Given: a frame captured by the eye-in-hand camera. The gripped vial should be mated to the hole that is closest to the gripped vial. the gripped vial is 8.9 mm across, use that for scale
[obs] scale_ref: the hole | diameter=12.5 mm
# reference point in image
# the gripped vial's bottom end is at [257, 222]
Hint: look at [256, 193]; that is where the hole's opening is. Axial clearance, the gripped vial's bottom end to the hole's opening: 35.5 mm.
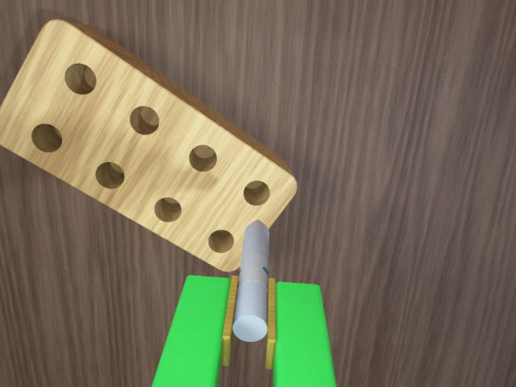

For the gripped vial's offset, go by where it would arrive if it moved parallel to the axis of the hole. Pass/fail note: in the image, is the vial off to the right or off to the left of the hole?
Off to the left
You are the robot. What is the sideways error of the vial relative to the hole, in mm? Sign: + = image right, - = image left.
-3 mm
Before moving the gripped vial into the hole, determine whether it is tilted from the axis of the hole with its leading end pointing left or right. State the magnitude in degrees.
8° right
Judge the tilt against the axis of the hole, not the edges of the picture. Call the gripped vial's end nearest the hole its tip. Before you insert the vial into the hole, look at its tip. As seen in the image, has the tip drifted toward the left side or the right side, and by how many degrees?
The right side, 8 degrees
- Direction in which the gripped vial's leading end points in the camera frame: [0.03, -0.42, 0.91]
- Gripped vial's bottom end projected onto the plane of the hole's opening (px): [250, 192]
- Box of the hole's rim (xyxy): [243, 180, 269, 205]
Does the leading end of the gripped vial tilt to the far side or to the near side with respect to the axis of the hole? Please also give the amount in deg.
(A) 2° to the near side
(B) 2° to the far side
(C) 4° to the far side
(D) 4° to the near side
D
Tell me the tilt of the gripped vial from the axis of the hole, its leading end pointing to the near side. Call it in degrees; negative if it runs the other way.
4
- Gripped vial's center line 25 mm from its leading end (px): [255, 259]
